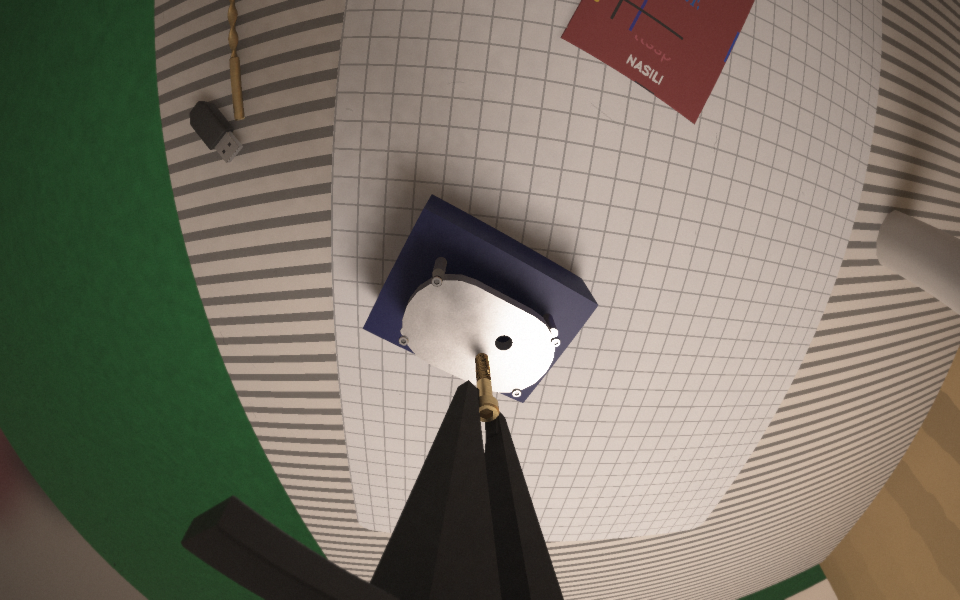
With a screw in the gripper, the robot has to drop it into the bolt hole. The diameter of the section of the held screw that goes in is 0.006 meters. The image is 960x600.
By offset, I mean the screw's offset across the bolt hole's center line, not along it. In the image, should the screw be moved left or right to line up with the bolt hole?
Right
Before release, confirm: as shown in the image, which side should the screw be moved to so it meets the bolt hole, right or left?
Right
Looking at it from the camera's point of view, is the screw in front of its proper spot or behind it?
behind
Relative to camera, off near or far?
Far
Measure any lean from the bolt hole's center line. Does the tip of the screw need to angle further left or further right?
Further right
